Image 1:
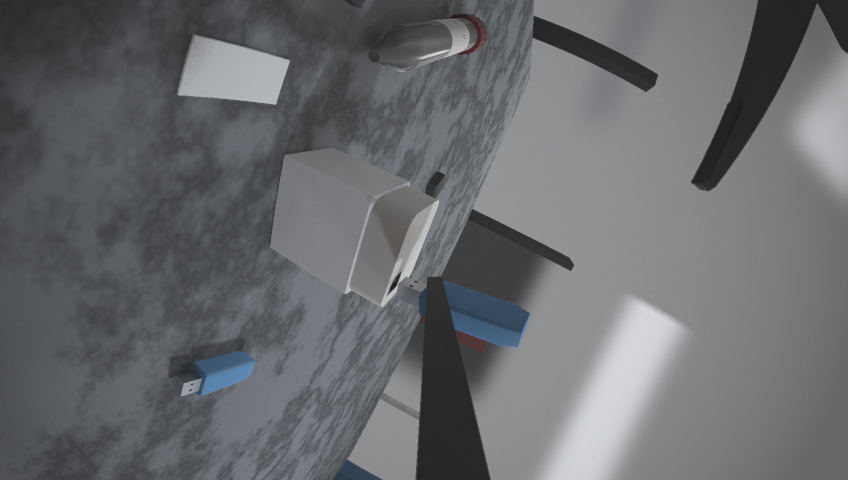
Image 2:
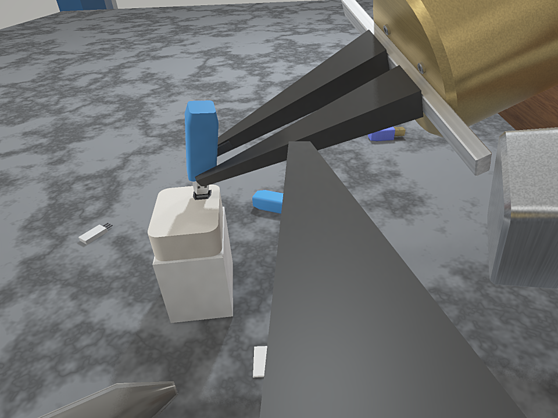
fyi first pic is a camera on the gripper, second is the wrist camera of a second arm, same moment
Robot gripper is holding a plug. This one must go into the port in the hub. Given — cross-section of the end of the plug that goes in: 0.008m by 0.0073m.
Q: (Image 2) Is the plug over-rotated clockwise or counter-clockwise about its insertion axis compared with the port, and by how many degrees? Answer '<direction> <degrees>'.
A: counter-clockwise 10.6
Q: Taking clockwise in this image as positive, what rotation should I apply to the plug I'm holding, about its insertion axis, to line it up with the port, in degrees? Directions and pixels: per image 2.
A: +10.6°
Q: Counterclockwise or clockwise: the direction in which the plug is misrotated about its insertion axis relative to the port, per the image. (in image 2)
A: counterclockwise
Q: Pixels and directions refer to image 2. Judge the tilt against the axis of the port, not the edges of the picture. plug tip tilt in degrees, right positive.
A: -7.3
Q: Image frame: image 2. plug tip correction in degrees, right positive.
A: 7.3
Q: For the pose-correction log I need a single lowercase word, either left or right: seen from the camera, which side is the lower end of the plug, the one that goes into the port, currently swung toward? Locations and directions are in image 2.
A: left
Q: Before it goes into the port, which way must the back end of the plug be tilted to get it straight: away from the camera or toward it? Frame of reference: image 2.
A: The back end must be tilted 16.7° away from the camera.
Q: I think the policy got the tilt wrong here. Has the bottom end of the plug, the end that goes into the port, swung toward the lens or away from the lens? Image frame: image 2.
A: away
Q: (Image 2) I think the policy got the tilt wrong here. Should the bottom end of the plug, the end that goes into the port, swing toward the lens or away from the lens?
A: toward
